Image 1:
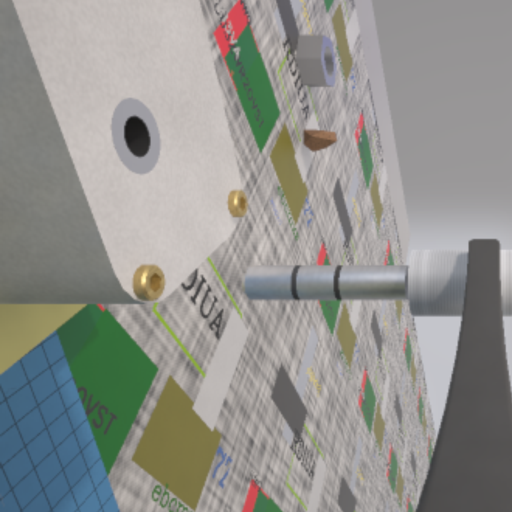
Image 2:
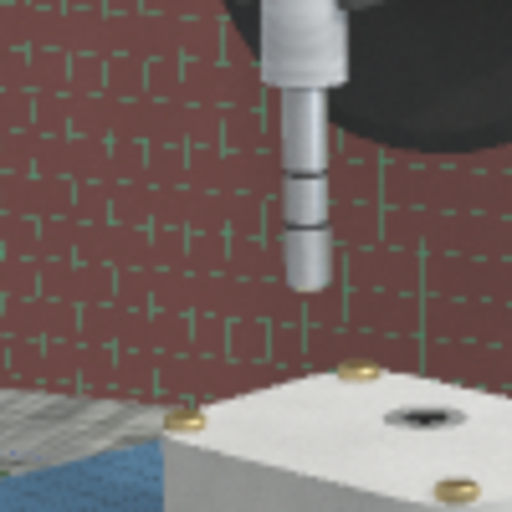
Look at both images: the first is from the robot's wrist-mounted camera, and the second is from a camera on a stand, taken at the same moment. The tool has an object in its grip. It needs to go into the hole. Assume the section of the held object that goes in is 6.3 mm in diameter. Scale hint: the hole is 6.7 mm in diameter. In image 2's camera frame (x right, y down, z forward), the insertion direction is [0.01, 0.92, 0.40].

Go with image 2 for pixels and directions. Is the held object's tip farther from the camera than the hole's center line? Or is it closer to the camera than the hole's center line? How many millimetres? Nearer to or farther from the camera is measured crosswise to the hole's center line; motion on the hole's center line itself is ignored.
Farther, 20 mm
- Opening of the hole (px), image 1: (137, 136)
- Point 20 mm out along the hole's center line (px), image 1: (259, 136)
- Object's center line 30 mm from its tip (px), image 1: (413, 282)
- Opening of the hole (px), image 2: (425, 417)
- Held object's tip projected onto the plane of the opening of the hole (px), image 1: (171, 282)
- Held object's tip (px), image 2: (307, 288)
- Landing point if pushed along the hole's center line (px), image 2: (309, 381)
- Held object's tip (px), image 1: (247, 282)
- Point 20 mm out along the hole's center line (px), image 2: (424, 278)
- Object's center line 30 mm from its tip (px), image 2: (304, 78)
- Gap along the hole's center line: 14 mm
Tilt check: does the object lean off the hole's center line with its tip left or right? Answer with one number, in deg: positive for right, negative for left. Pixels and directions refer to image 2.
0
